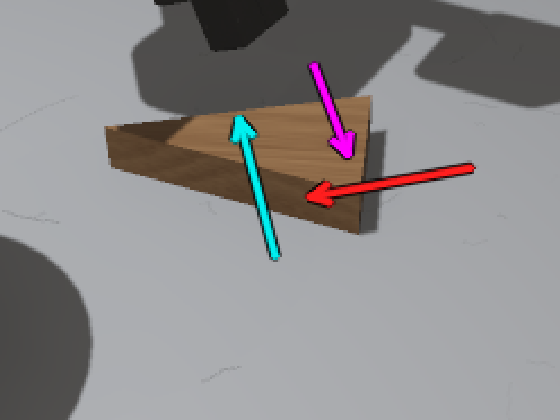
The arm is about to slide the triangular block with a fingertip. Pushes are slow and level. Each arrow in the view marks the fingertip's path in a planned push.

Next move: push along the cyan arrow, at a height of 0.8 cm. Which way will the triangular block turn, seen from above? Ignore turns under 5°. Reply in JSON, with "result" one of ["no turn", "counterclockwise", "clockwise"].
{"result": "clockwise"}

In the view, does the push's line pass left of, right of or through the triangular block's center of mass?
Left of it

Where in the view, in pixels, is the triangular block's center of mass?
[278, 156]

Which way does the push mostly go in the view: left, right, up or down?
up
